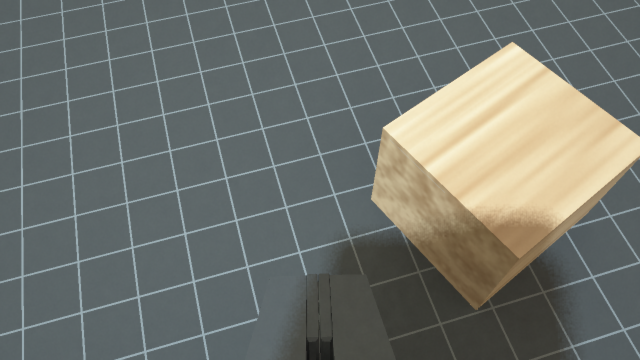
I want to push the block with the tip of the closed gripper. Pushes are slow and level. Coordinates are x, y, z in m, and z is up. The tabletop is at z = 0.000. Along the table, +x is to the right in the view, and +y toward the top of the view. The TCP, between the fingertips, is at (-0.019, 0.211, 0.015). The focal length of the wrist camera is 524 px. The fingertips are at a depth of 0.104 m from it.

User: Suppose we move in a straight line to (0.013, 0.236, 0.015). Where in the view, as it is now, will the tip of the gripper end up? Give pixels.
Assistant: (461, 196)

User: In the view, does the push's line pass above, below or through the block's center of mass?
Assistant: Through it

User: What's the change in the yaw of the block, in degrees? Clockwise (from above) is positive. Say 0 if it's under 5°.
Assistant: 0
